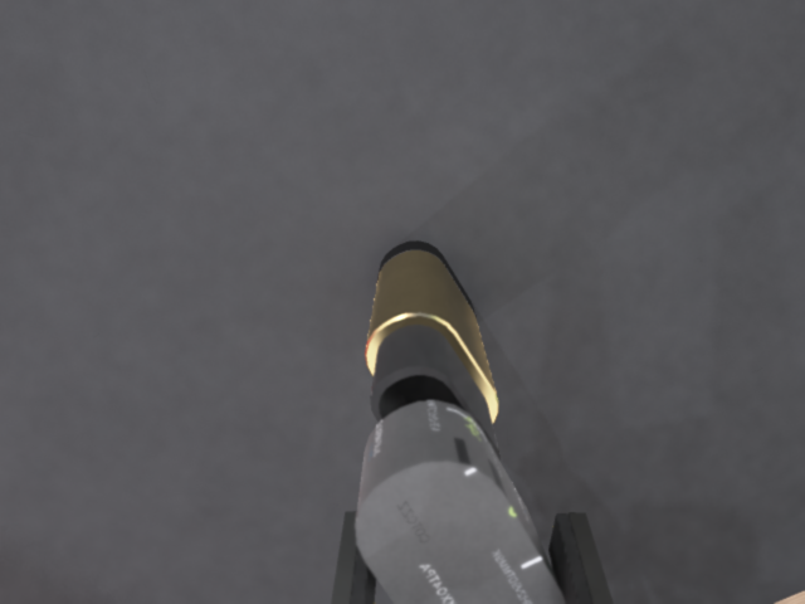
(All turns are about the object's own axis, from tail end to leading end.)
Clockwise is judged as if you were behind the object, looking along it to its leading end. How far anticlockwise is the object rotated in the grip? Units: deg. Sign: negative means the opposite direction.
27
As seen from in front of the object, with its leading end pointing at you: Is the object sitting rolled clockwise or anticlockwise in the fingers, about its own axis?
Clockwise
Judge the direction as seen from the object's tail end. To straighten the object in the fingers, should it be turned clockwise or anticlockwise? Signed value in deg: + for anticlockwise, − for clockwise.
-27
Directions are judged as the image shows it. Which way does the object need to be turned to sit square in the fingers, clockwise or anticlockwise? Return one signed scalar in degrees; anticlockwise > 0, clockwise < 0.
-27
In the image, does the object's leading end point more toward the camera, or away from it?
Away
